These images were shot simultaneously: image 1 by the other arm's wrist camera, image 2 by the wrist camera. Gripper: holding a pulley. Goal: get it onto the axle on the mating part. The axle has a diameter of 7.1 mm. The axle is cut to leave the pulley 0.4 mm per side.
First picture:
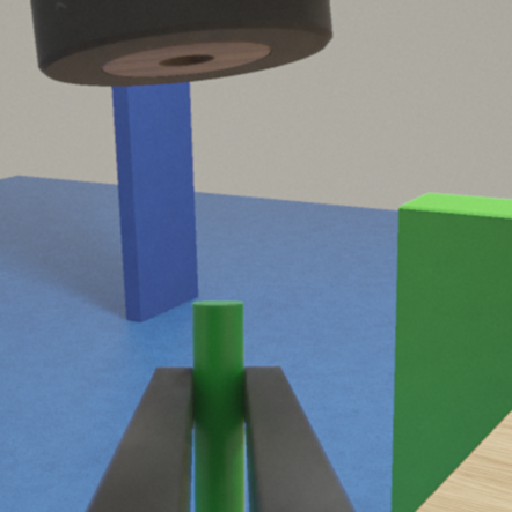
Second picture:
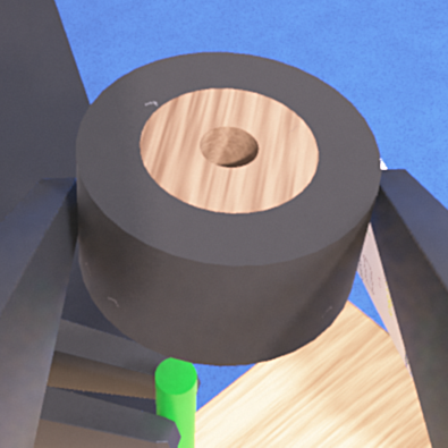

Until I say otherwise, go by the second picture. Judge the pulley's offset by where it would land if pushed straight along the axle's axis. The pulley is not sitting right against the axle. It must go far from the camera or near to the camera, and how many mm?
Near to the camera, by 2 mm.
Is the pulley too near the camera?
No
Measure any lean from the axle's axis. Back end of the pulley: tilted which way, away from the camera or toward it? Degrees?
Away from the camera, 5°
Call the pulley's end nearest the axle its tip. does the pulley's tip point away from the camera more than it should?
no
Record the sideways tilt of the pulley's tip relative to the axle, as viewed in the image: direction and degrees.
Left, 3°
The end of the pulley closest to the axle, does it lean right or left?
It leans left.
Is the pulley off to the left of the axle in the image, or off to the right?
It's off to the right.
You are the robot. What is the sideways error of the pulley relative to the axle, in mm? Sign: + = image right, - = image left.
+6 mm
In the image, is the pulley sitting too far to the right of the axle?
Yes
